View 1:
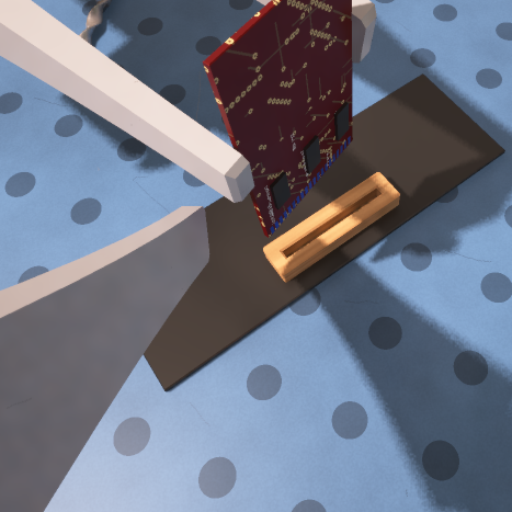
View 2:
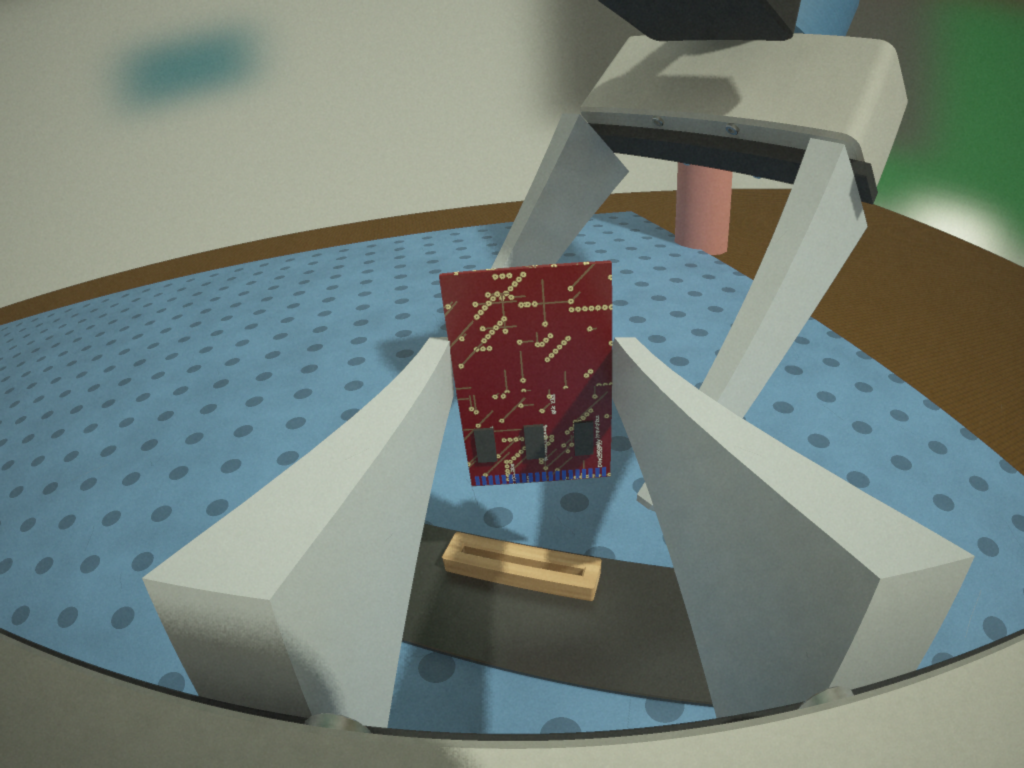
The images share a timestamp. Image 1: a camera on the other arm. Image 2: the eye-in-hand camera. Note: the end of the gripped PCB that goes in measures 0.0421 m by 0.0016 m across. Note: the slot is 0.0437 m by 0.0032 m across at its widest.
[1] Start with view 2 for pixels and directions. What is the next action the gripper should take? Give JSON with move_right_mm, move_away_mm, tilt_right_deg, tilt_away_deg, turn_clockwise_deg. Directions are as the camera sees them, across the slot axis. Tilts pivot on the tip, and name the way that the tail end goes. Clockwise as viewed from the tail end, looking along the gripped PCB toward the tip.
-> {"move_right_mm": -8.0, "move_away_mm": 0.2, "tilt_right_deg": 1, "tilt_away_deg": 0, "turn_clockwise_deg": 18}
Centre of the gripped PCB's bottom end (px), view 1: (310, 185)
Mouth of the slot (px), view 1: (333, 221)
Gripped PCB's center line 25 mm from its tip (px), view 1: (303, 134)
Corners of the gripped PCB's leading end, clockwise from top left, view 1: (348, 138), (352, 140), (269, 237), (265, 235)
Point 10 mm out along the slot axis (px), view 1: (331, 208)
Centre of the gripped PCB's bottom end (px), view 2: (540, 480)
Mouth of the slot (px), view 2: (520, 559)
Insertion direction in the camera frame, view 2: [0.06, 0.87, 0.49]
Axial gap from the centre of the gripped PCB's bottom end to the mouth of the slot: 36 mm
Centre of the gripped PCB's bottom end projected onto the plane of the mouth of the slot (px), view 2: (544, 558)
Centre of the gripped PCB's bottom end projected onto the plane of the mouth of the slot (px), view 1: (320, 237)

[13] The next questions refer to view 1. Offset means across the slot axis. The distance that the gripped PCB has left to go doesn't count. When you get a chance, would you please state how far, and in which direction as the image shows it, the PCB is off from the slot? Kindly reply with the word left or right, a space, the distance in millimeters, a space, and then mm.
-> left 6 mm

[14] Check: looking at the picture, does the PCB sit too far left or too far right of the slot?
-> Too far left
